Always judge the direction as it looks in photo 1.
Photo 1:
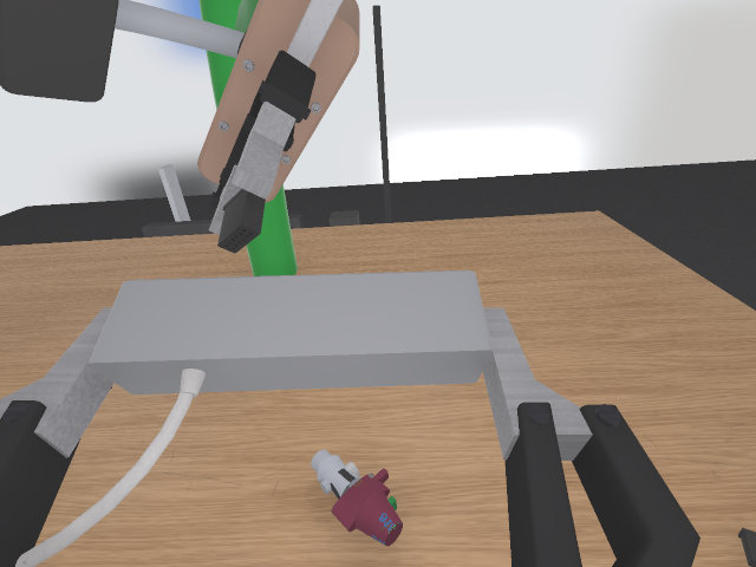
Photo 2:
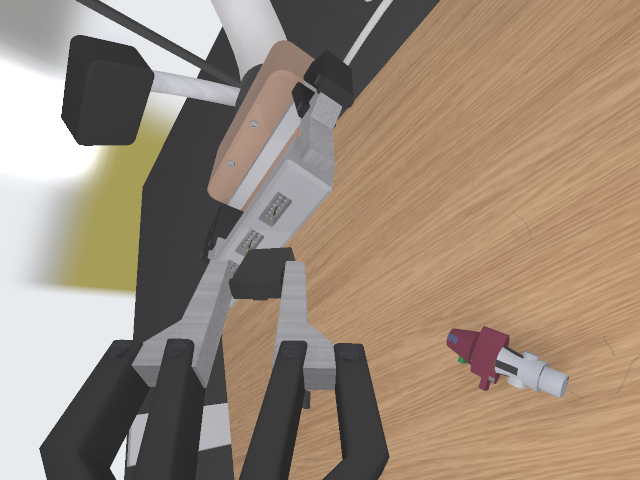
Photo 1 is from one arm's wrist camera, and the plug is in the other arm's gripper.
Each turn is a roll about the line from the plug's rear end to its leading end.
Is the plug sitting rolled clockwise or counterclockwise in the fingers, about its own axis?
Clockwise
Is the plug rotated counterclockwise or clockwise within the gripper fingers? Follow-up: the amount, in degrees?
Clockwise, 11°
